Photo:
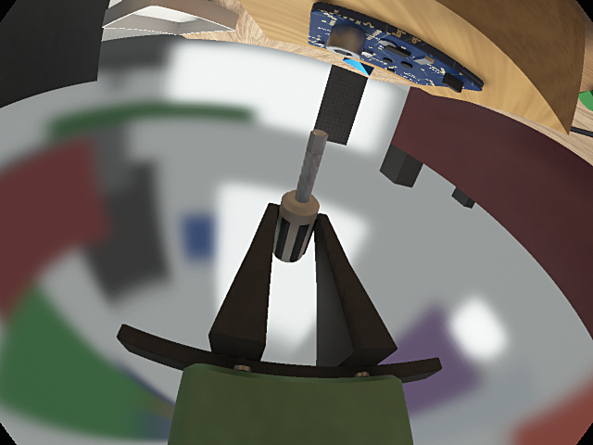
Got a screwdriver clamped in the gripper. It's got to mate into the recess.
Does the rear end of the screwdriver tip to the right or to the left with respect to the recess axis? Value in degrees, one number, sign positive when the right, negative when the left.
1
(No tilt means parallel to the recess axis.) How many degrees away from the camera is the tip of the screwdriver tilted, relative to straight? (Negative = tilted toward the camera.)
-10°
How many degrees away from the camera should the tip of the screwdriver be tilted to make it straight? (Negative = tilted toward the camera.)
10°
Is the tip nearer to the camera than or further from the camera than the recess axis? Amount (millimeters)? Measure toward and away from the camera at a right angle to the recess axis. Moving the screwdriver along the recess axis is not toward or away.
Unclear from this view: somewhere between 2 mm nearer and 8 mm further. I'd look again from closer, or from another side.
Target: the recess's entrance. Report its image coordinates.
(343,52)
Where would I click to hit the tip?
(319,132)
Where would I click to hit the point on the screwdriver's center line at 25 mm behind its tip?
(307,176)
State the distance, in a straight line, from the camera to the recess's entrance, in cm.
10.6 cm
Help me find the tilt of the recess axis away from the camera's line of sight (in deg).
78
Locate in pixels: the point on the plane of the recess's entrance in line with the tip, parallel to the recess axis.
(343,52)
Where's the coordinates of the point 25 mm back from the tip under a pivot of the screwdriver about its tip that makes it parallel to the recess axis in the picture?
(306,179)
